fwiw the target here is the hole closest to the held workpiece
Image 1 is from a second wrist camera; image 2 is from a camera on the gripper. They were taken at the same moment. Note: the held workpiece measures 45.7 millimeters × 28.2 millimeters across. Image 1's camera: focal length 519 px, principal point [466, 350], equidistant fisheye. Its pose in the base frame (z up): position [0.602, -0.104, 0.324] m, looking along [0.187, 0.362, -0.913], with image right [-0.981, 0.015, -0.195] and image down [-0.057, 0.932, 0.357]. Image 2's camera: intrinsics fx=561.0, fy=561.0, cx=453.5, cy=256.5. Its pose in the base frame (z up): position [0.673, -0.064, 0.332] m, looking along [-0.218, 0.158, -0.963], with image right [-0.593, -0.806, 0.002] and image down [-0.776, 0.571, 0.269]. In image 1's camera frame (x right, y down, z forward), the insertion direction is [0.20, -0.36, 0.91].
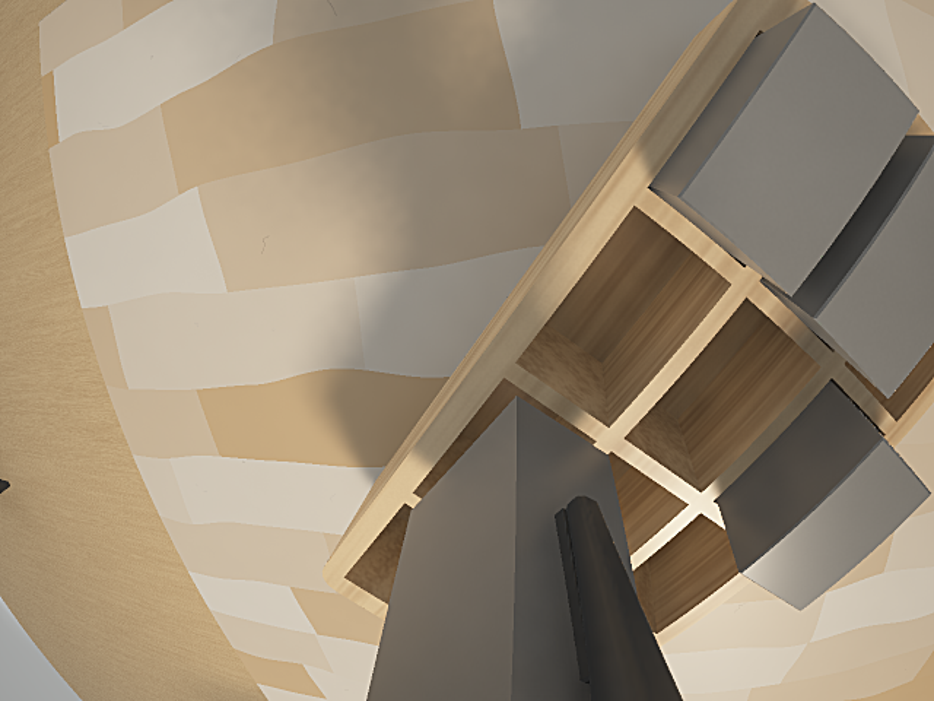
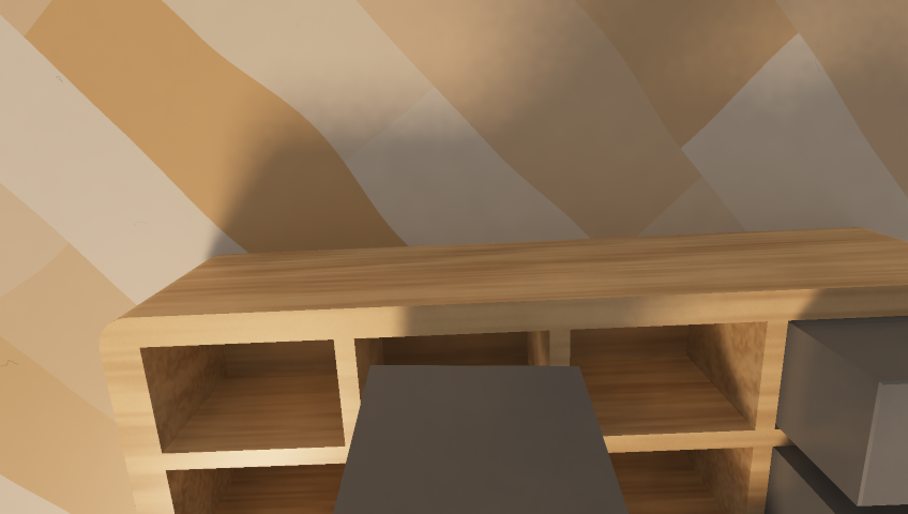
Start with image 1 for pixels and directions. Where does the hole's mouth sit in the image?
[499, 470]
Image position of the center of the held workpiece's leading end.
[505, 484]
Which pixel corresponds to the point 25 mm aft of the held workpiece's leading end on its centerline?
[502, 560]
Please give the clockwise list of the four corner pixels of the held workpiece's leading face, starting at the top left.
[517, 396], [605, 454], [495, 552], [413, 509]
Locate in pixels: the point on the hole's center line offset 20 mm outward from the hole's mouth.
[487, 515]
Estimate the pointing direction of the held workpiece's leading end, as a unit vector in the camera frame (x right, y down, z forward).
[0.08, -0.45, 0.89]
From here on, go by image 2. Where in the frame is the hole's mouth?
[454, 389]
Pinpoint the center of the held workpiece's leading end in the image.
[473, 415]
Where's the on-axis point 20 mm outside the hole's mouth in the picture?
[454, 436]
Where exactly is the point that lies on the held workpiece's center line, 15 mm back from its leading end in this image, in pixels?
[475, 464]
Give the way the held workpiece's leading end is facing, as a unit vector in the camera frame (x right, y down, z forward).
[0.01, -0.41, 0.91]
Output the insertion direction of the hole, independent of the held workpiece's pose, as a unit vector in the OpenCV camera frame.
[0.00, -0.27, 0.96]
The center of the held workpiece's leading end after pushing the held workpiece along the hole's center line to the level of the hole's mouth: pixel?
[472, 391]
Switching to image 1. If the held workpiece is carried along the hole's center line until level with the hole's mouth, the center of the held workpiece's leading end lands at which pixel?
[510, 461]
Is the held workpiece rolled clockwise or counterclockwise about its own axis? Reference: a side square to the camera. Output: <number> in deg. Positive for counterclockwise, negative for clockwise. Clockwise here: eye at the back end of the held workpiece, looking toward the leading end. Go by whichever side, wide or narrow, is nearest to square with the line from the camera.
-36
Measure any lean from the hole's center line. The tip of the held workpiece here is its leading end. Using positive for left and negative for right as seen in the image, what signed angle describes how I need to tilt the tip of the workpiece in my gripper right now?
-7°
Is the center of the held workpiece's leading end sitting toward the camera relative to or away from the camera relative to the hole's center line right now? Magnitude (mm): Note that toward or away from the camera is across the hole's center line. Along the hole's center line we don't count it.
toward, 3.7 mm
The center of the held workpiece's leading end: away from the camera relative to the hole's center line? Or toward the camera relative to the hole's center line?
toward
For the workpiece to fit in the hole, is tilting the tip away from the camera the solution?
Yes
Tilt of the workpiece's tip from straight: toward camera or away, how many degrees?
Toward, 4°
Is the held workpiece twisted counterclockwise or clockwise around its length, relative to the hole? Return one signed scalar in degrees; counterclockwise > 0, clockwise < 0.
-3
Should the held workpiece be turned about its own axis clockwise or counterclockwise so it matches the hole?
counterclockwise
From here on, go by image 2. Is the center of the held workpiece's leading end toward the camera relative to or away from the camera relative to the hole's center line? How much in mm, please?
away, 0.7 mm
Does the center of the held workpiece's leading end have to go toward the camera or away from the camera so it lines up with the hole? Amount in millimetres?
toward, 0.7 mm
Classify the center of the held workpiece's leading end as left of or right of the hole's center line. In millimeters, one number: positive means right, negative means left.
4.4
